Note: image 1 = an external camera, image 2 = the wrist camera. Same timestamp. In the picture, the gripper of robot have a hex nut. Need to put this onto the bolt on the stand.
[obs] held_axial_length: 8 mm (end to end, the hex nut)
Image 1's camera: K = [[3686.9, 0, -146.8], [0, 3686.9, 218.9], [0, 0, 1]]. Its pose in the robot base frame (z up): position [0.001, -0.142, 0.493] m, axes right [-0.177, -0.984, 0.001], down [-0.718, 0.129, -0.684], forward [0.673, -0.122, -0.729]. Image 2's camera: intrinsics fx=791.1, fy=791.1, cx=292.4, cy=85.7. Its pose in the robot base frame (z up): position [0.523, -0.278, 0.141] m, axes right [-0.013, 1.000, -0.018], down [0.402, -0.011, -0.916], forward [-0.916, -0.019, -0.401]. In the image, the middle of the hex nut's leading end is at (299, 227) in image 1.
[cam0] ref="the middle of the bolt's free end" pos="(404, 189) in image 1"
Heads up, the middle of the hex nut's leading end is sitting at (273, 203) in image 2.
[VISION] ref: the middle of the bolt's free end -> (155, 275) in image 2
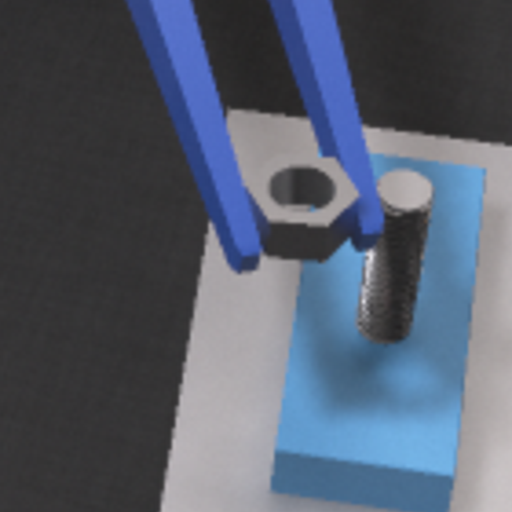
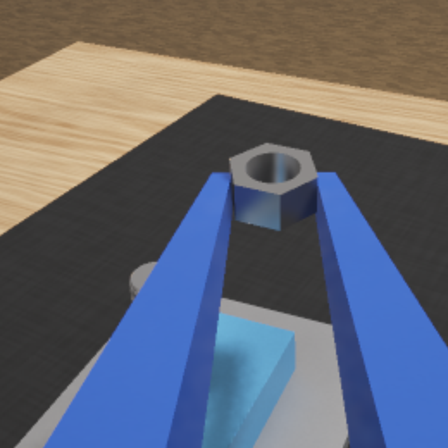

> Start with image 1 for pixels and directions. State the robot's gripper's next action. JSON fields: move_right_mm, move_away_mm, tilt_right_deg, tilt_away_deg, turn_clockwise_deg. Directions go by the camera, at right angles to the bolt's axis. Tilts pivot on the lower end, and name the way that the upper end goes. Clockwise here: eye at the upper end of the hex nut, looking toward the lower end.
{"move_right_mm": 16.1, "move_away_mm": 19.6, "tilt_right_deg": 2, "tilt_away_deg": -3, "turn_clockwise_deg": 0}
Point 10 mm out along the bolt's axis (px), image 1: (411, 147)
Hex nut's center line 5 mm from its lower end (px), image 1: (301, 204)
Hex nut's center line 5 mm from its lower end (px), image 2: (273, 182)
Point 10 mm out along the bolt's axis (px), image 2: (150, 231)
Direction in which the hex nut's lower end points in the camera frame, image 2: [0.00, 0.89, 0.46]
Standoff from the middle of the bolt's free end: 8.0 mm
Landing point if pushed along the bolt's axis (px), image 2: (274, 237)
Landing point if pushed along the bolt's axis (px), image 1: (295, 260)
